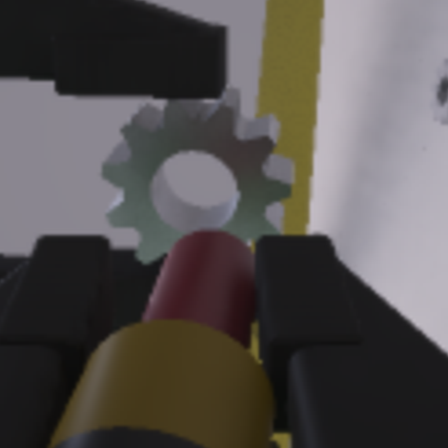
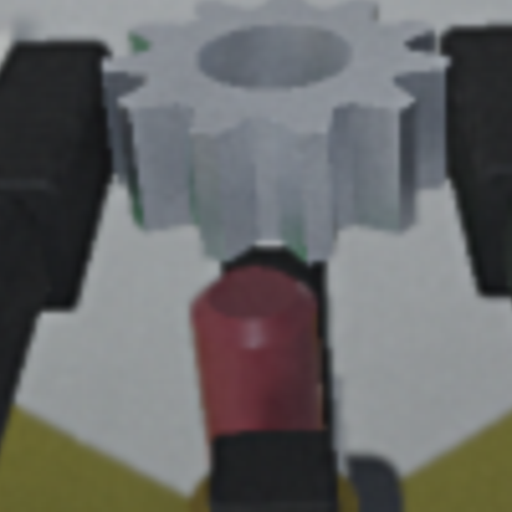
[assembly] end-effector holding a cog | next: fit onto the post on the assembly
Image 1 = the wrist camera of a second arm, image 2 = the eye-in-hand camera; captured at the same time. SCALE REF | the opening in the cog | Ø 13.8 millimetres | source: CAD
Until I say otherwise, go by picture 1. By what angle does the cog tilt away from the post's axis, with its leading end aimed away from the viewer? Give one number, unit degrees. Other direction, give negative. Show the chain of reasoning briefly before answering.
Leading end at [194, 193]
10 mm back along its center line: [202, 172]
If it were straight, that would be at [202, 172]
The difference has a component of 0.0 px away from the viewer
At about 5.6 px/mm, that's 0.0 / 5.6 = 0.0 mm
Its back end leans asin(0.0 / 10) = 0° that way
Answer: 0
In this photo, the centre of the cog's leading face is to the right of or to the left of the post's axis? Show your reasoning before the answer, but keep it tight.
Leading end at [194, 193], post at [214, 267]
Gap along the axis ≈ 17.6 mm
Pushed straight on, it lands at [176, 238]
Its miss has a component of 45.0 px to the left
Scale that way ≈ 7.26 px/mm
Offset = 45.0 / 7.26 = 6.2 mm
Answer: left
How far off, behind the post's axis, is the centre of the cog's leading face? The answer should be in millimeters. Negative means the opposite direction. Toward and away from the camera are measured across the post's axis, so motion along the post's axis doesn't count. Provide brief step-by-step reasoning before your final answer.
Picture 1: leading end at [194, 193], post at [214, 267]
Picture 2: leading end at [281, 171], post at [251, 292]
Let g be the gap along the axis, d the offset away from picture 1's camera, and s the offset to the right in picture 1
s ≈ -6.2 mm
In picture 1 it looks 10.3 mm out along the axis: 0.45 g - 0.89 d - 0.05 s = 10.3
In picture 2 it looks 11.0 mm out along the axis: 0.81 g - 0.13 d + 0.57 s = 11.0
Solving: g = 17.6 mm, d = -2.3 mm
Answer: -2.3
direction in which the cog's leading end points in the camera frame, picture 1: [-0.10, 0.27, -0.96]
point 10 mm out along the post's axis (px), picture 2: [244, 211]
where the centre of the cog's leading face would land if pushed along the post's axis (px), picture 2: [291, 321]
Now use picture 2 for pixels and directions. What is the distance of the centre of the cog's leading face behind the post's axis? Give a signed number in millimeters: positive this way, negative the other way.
-5.4
